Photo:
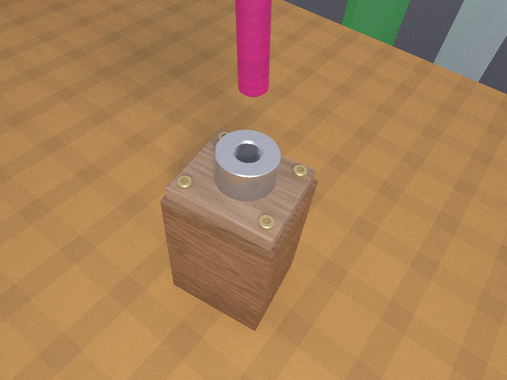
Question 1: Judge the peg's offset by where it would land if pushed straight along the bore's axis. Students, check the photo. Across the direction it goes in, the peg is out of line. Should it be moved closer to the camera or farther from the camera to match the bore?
Farther
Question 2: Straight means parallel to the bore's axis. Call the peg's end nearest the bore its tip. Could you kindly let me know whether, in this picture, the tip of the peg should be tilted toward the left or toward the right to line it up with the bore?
The tip should be tilted toward the left.
